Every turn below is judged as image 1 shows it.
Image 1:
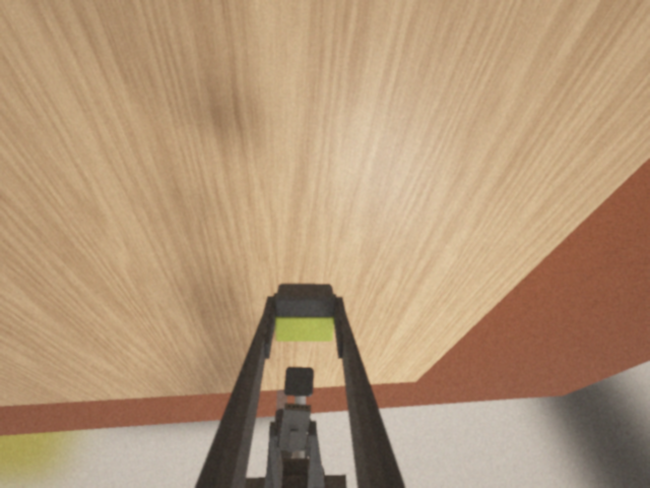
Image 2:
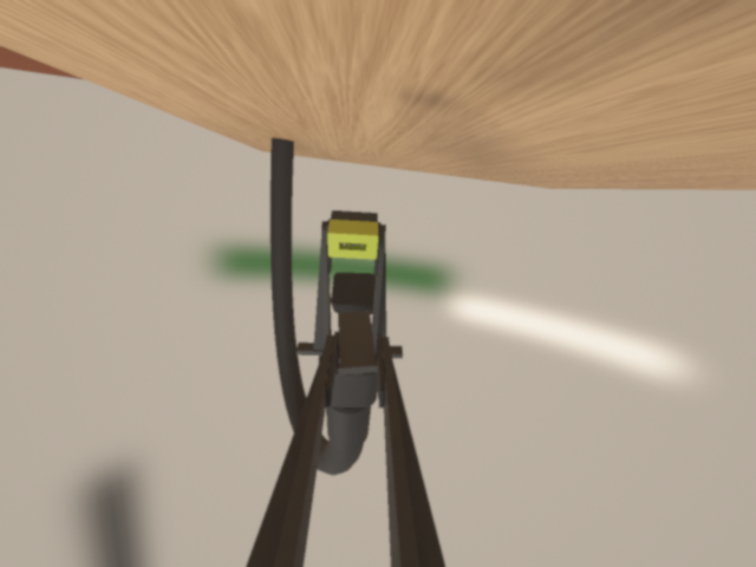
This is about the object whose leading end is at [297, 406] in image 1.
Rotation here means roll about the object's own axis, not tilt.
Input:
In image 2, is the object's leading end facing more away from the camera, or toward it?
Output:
away
